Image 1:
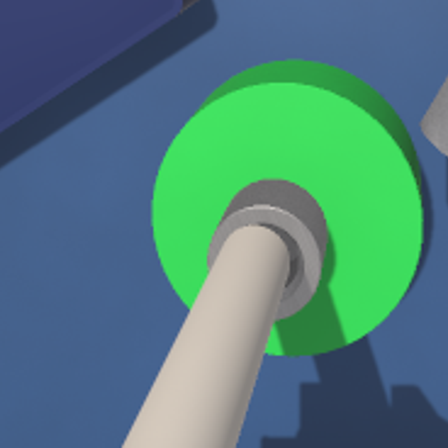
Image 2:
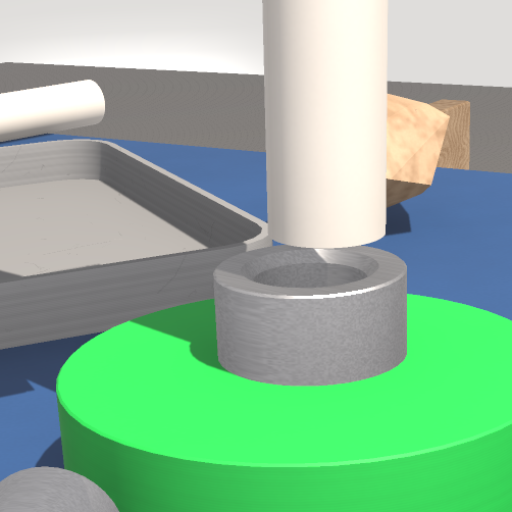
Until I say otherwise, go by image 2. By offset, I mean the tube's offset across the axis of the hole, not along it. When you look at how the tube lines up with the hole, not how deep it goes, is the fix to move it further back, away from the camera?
Yes
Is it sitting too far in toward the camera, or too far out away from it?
Too far in toward the camera
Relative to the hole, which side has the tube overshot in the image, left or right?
Right
